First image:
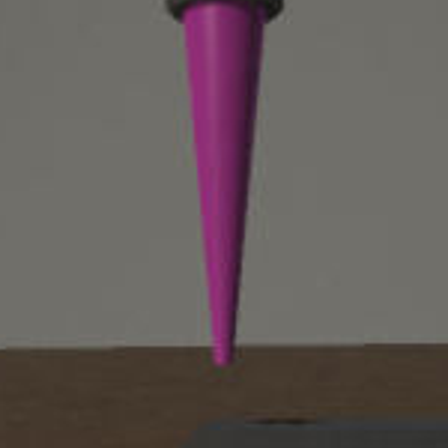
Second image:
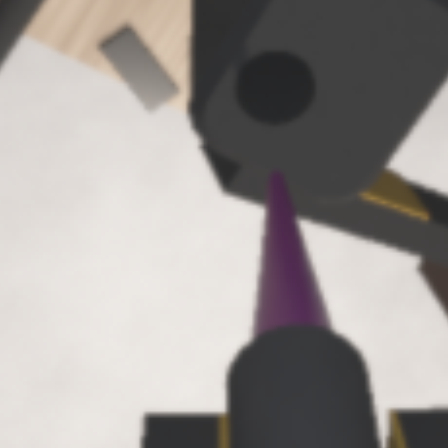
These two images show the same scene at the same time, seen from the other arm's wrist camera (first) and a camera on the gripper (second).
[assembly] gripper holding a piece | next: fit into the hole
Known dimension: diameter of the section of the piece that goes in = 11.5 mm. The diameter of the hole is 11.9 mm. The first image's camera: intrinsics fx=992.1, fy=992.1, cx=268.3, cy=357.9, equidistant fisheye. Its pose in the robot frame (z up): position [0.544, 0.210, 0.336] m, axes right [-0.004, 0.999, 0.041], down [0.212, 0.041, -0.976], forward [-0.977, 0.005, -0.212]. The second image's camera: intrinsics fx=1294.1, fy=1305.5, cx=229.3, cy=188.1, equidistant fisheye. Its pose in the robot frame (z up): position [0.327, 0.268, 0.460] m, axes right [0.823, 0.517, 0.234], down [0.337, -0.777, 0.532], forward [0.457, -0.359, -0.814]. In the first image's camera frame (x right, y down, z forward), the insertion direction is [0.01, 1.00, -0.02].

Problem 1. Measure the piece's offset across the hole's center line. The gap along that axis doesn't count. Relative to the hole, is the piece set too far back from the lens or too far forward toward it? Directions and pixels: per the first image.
Too far forward toward the lens, 5.4 mm.
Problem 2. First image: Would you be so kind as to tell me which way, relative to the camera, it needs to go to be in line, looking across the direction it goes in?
Away from the camera
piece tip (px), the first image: (224, 364)
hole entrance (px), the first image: (293, 421)
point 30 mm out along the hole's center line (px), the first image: (291, 202)
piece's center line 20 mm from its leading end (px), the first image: (223, 212)
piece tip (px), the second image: (276, 177)
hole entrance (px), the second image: (275, 88)
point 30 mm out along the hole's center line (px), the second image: (286, 186)
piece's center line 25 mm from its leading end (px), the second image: (285, 270)
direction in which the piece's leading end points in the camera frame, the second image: [-0.02, -0.48, 0.88]
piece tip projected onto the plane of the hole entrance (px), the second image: (273, 153)
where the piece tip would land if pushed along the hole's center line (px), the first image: (224, 424)
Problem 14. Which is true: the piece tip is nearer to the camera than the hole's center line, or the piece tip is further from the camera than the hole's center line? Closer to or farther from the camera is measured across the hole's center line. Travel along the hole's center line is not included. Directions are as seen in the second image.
further
